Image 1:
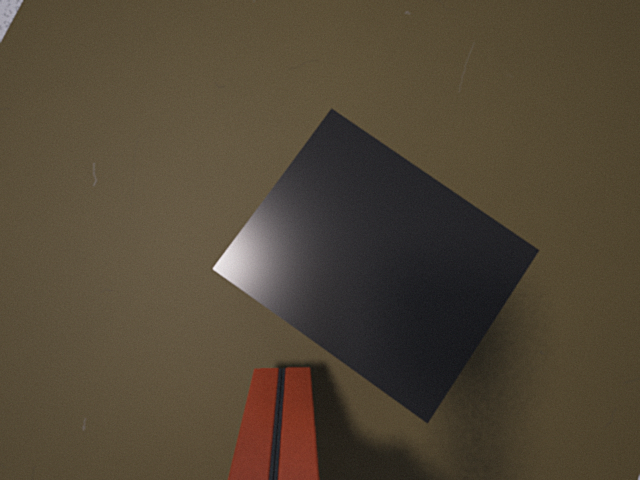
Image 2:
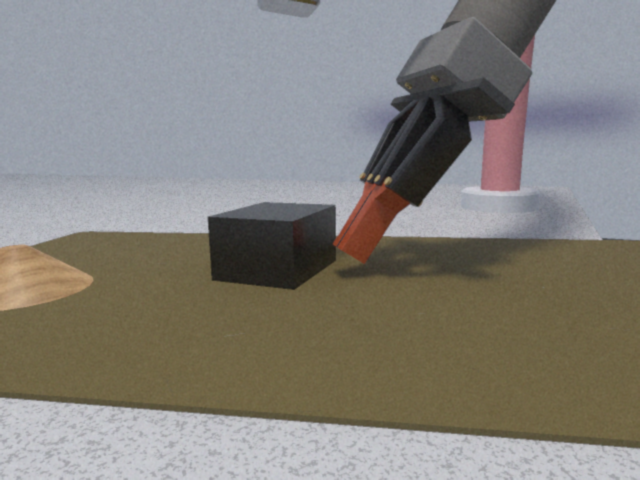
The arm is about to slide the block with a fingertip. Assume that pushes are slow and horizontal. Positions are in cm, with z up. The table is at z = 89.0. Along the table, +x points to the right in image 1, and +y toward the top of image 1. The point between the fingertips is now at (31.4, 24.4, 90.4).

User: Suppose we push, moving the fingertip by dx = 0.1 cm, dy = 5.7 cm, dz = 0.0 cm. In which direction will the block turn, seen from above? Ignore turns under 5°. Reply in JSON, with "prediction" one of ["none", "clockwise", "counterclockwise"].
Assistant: {"prediction": "clockwise"}
